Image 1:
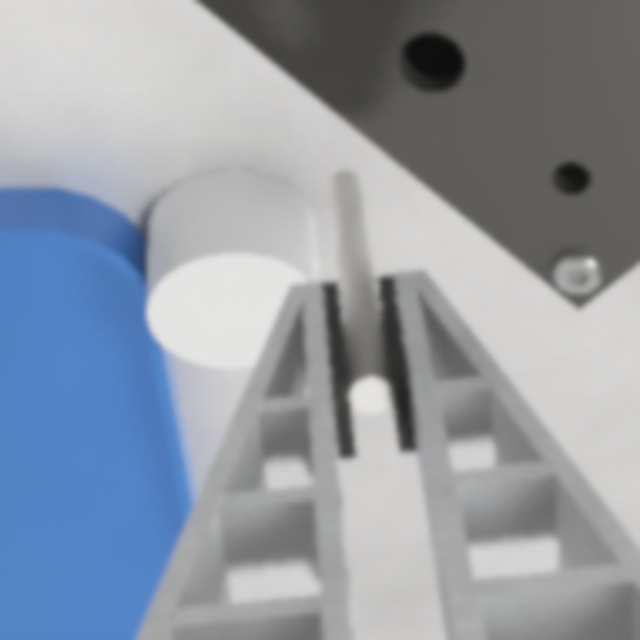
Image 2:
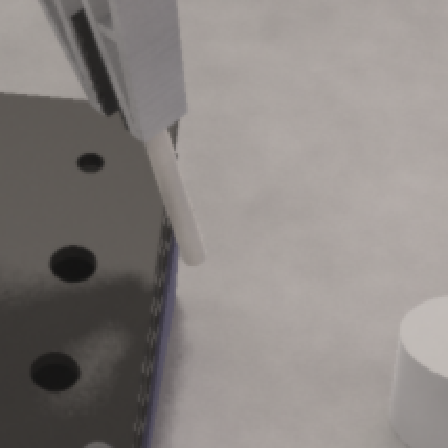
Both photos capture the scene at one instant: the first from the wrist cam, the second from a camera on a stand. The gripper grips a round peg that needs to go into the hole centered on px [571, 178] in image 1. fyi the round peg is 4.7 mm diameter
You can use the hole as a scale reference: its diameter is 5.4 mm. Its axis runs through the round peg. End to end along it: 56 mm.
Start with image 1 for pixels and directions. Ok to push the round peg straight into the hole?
No. Tilt the round peg's rear end 12° left and 11° to the far side, pivoting on its tip. Move the round peg 0.030 m right and 0.009 m to the near side. Then push it straight in.

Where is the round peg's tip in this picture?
[344, 185]

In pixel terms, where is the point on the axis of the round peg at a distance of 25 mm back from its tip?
[355, 267]

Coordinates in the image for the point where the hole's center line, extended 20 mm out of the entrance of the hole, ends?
[558, 263]

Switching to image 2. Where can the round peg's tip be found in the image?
[195, 257]

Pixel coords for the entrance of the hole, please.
[90, 162]

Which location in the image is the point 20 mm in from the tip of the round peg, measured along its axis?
[170, 182]

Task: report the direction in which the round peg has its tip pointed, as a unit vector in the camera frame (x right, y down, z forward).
[0.35, 0.72, 0.61]

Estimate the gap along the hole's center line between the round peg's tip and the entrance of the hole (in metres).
0.002

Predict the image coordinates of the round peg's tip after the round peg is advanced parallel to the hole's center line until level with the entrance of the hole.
[194, 262]

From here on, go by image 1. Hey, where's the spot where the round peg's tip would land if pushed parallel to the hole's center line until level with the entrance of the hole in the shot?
[347, 179]
